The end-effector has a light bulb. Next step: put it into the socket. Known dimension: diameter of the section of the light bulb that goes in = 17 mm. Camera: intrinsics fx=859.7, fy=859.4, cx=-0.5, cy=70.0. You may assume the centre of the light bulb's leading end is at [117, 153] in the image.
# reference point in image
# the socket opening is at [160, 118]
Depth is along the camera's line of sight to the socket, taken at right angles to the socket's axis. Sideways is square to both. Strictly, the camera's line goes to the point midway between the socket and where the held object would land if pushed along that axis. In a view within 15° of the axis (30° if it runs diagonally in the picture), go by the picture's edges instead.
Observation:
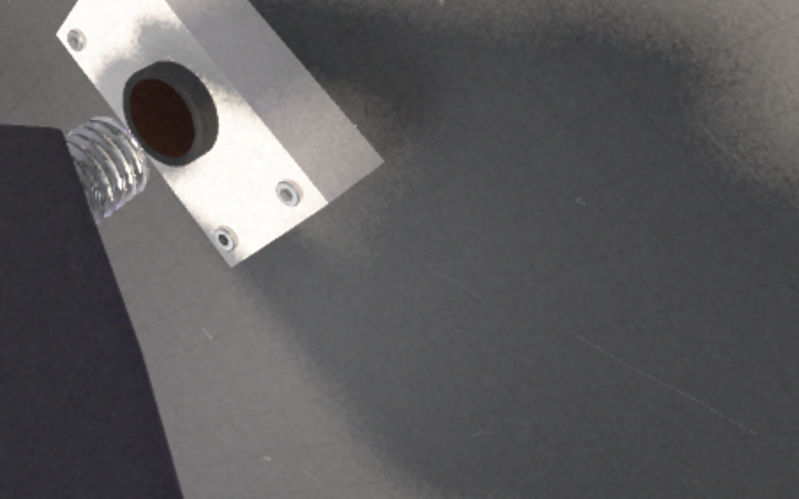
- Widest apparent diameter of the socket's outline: 86 px
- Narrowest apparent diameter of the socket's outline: 56 px
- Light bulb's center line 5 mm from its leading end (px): [99, 165]
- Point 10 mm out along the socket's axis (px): [127, 136]
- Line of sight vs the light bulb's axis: 57°
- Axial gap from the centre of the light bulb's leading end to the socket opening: 18.5 mm
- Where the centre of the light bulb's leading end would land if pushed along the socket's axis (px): [182, 117]
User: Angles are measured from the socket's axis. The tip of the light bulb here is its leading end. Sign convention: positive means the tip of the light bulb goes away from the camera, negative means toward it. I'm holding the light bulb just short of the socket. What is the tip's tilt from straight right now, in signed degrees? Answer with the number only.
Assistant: -3
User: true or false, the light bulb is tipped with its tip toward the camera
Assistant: true
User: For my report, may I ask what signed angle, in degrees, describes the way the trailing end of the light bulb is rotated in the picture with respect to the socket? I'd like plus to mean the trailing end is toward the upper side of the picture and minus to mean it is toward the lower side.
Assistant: -5°
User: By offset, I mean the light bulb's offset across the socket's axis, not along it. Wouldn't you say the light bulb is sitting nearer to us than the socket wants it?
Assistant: Yes
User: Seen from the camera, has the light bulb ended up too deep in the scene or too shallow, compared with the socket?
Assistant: Too shallow
